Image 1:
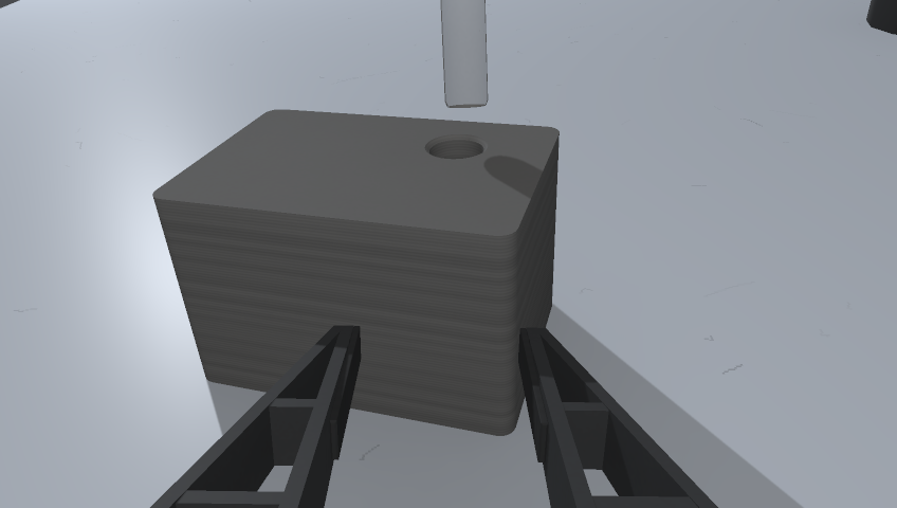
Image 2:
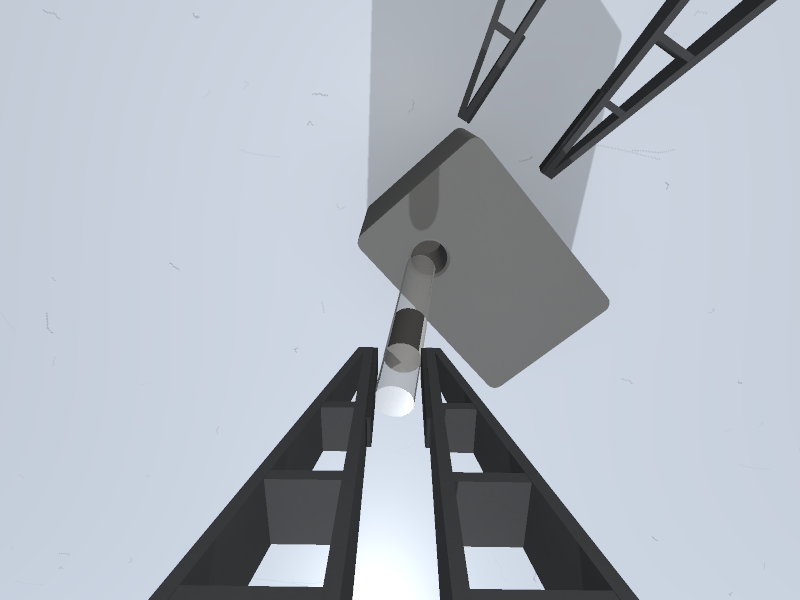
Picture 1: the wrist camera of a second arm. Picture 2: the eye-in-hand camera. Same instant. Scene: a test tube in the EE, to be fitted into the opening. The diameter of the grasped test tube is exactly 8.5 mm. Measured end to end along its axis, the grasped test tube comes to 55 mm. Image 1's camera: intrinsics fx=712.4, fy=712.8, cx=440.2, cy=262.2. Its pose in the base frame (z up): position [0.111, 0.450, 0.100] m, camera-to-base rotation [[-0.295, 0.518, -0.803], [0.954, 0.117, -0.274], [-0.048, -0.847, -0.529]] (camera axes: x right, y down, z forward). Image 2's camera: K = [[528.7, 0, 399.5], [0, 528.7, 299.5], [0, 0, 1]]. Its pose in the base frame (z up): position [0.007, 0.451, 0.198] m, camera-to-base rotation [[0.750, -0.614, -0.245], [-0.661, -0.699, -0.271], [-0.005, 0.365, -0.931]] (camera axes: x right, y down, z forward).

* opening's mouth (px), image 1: [456, 146]
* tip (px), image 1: [466, 106]
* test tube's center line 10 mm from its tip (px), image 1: [464, 53]
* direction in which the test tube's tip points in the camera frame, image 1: [0.05, 0.95, 0.30]
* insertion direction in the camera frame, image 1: [0.05, 0.85, 0.53]
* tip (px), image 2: [420, 266]
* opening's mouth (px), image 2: [429, 258]
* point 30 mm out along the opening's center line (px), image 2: [434, 293]
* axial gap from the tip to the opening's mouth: 7.7 mm
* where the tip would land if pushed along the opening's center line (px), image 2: [420, 258]
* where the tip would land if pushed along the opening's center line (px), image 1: [467, 142]

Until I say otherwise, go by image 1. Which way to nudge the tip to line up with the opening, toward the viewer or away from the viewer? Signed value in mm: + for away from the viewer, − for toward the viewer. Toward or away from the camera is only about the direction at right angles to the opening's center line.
-1.5

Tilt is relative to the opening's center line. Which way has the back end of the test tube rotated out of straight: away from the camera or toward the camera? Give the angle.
Away from the camera, 14°

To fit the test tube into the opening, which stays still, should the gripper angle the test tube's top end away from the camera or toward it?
Angle the top end 14 degrees toward the camera.

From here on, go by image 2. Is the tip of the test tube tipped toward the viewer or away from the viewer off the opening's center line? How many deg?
11 deg toward
